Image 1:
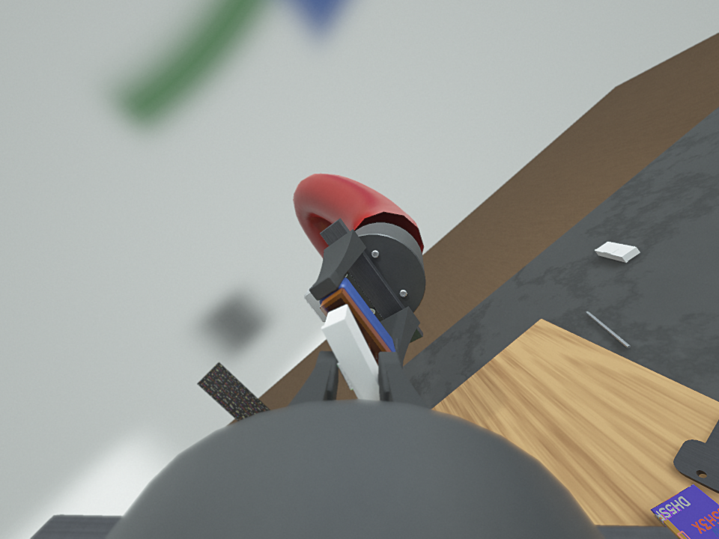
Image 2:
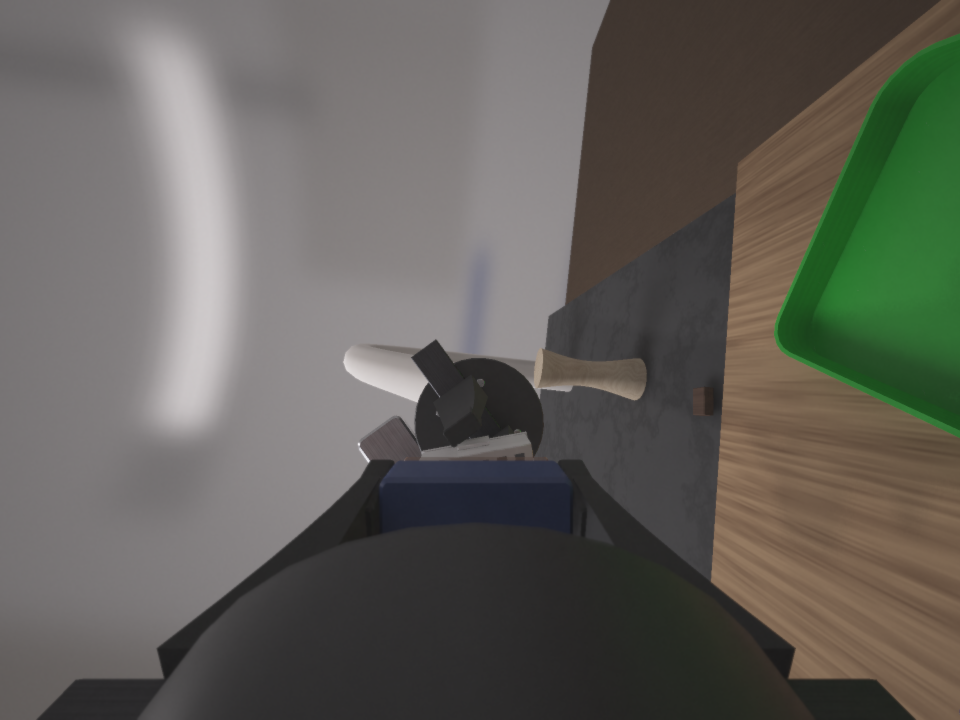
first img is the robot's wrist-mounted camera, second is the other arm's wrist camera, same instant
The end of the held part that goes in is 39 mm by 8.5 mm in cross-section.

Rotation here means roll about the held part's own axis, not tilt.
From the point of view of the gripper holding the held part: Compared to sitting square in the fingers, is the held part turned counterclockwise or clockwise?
counterclockwise
